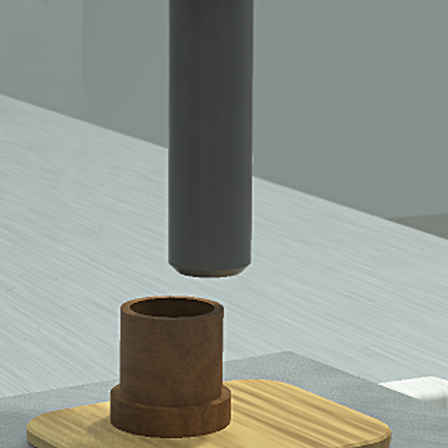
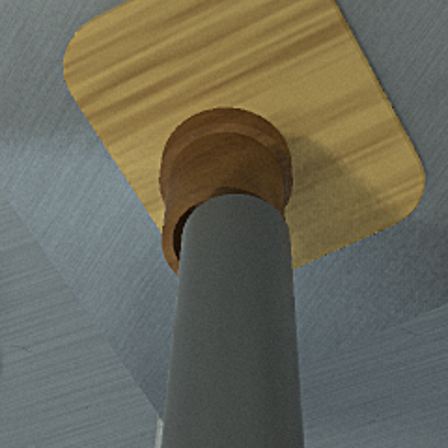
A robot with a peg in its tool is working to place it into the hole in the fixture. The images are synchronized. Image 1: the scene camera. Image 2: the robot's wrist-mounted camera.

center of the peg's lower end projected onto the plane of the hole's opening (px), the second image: [236, 203]
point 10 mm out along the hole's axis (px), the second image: [222, 277]

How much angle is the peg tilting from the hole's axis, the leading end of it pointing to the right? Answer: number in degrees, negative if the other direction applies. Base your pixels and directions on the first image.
0.8
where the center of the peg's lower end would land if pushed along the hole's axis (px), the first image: [208, 309]

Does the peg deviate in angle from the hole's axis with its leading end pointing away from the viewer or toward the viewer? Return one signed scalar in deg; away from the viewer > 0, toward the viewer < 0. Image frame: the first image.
0.0

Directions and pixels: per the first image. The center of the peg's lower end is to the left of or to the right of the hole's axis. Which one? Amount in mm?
right, 7.9 mm
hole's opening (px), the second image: [223, 241]
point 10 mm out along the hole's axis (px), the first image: [173, 262]
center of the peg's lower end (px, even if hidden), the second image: [236, 233]
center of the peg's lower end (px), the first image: [209, 270]
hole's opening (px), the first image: [172, 307]
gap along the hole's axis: 8.5 mm

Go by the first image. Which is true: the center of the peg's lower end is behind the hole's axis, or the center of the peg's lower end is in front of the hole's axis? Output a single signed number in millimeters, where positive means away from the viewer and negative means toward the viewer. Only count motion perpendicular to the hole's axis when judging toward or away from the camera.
-1.6

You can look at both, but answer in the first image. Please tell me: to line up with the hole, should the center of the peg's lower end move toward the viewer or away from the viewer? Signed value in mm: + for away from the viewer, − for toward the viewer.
1.6
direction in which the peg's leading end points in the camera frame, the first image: [-0.01, 0.99, 0.15]
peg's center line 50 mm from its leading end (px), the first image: [210, 39]
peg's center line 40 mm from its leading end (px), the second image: [233, 424]

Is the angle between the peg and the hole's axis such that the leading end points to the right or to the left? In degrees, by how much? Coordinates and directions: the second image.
right, 0.1°
